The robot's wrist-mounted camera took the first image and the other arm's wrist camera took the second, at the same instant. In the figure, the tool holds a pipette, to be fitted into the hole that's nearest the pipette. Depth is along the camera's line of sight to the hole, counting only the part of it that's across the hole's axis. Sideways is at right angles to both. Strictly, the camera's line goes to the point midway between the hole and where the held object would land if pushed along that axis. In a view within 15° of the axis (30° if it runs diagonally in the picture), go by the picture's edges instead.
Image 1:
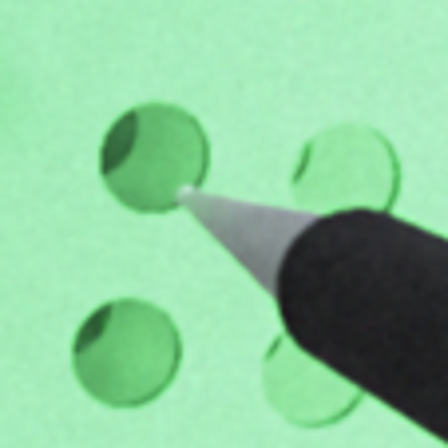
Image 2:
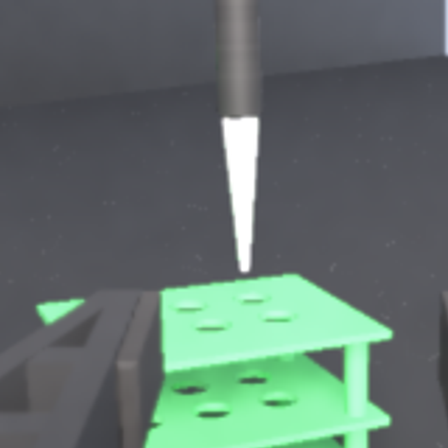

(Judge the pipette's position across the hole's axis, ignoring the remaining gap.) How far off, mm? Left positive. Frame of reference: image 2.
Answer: 2 mm

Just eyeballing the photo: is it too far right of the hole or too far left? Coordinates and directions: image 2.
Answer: It's too far left.

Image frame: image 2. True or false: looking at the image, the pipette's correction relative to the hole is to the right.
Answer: True

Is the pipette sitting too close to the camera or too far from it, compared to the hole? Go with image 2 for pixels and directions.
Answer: Too close

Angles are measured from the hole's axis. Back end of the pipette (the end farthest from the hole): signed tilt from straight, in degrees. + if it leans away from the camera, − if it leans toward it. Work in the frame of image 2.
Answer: 1.5°

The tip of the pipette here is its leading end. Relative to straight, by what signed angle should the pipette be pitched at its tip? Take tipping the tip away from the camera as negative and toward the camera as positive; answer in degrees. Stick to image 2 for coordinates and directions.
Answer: -1.5°
